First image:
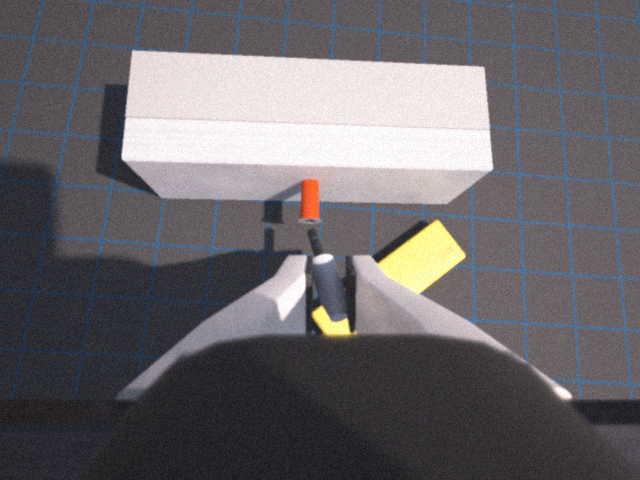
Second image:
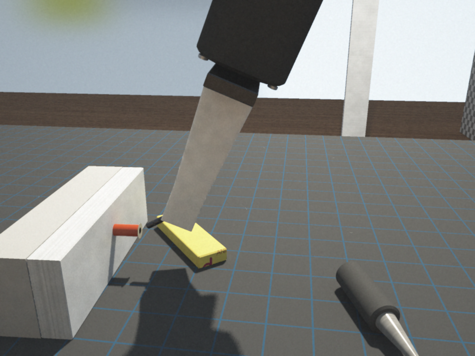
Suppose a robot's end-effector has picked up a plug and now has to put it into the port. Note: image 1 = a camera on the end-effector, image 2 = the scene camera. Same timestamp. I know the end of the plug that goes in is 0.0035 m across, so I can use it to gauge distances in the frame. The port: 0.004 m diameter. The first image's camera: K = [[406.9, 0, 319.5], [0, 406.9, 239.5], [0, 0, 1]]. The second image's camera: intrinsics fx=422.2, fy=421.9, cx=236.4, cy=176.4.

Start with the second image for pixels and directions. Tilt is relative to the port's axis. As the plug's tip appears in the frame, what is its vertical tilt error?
Tip tilted down
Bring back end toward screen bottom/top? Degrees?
Toward screen bottom, 28°
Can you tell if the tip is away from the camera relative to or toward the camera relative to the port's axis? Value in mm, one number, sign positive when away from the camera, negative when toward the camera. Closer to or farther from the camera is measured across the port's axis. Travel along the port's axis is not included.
-1
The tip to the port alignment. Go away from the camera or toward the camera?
away
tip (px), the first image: (311, 230)
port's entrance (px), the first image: (309, 220)
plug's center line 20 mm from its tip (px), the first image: (326, 276)
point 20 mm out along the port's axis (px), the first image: (309, 274)
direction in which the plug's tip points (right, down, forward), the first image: [-0.26, -0.79, 0.56]
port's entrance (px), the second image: (140, 230)
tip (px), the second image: (147, 226)
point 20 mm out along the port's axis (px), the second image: (174, 232)
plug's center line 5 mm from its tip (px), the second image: (154, 222)
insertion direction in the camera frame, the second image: [-1.00, -0.03, 0.08]
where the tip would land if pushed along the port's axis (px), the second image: (139, 226)
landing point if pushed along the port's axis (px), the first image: (311, 219)
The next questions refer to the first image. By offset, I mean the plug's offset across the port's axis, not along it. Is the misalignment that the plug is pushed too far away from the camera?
No
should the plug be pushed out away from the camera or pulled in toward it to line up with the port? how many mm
pushed out away from the camera, 3 mm
